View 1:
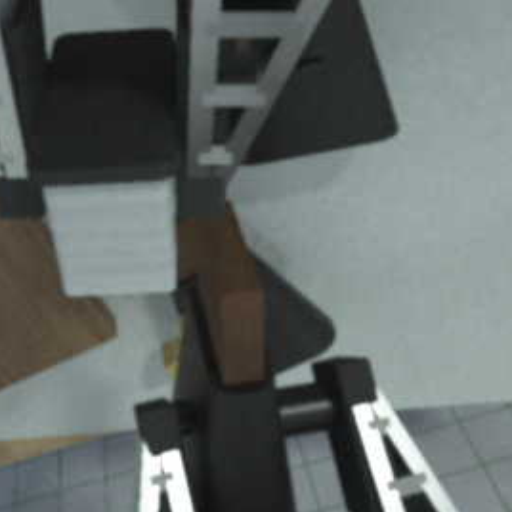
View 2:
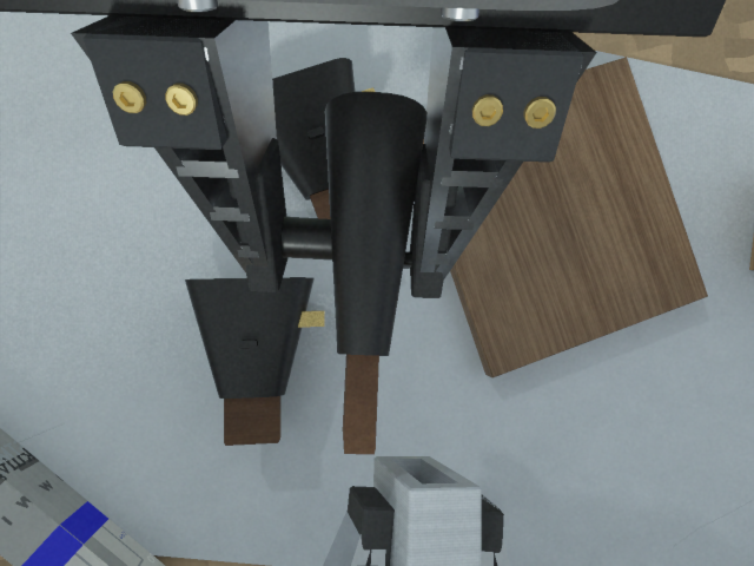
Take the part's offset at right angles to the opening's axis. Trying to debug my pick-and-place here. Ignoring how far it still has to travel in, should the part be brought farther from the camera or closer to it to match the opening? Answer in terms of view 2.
Farther
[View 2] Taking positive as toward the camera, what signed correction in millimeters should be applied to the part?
-4.8 mm
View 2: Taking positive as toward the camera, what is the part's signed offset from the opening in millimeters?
+4.8 mm
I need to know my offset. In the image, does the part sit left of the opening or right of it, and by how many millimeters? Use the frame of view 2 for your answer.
Left of it, 15.3 mm
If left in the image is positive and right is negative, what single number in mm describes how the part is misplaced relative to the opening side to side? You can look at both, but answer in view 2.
+15.3 mm
